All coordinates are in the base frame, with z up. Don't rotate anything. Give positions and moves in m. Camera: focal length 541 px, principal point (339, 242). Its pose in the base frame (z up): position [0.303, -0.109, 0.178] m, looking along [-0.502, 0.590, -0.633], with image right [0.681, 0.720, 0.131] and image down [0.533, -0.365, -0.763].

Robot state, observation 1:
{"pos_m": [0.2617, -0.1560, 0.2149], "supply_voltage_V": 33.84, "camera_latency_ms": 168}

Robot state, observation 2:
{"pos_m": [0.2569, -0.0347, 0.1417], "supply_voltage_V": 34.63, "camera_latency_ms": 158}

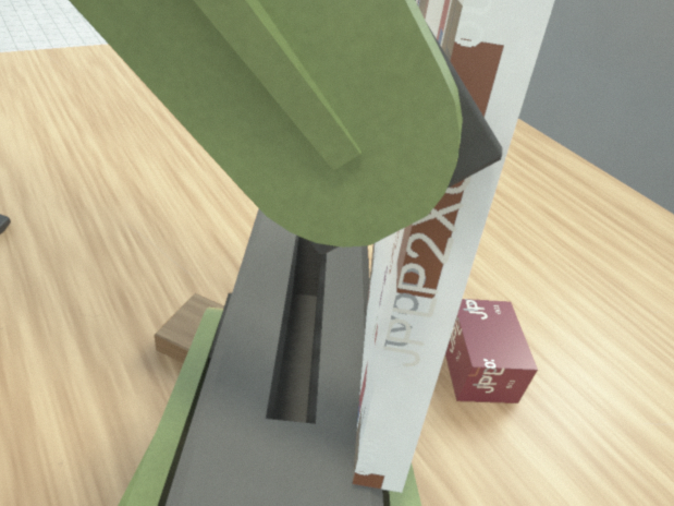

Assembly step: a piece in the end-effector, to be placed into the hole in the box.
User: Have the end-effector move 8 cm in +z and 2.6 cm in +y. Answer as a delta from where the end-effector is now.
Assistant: [0.0000, 0.0260, 0.0800]
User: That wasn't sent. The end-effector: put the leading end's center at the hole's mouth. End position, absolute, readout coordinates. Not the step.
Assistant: [0.2368, -0.0381, 0.1392]
